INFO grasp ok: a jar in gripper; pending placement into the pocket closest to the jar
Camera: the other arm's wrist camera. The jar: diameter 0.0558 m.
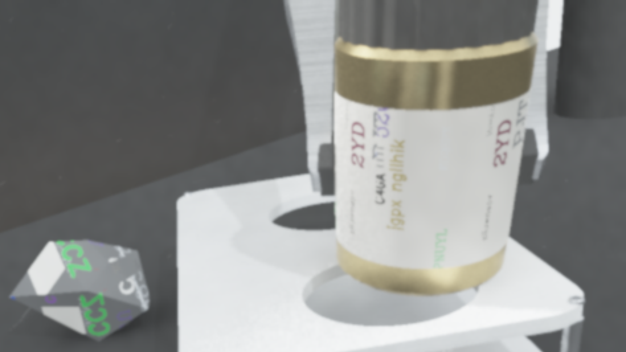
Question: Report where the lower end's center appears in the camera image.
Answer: (418, 259)
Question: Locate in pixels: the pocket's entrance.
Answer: (388, 287)
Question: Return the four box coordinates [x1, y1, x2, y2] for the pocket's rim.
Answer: [301, 254, 479, 327]
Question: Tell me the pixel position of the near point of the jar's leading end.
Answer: (420, 296)
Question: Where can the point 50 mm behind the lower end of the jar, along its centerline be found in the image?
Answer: (429, 104)
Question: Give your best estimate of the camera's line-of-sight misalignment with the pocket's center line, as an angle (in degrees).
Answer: 66 degrees
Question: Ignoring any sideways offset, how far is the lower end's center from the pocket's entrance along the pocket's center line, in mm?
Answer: 2.9 mm
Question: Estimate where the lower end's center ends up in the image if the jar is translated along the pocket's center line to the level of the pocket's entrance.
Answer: (418, 267)
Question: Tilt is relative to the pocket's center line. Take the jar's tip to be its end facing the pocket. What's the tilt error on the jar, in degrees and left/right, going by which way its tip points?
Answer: 4° left
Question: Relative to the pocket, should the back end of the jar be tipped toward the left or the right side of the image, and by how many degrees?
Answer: Toward the left side, 4 degrees
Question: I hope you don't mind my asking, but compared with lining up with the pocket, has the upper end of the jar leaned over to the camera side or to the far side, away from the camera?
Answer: Camera side
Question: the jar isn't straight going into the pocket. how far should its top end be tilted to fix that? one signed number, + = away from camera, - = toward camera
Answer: +5°
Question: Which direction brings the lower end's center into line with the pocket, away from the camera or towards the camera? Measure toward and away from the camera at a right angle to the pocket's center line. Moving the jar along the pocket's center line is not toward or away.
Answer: towards
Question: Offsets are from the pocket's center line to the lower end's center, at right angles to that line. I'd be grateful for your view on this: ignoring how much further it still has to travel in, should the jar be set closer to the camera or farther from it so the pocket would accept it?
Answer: closer
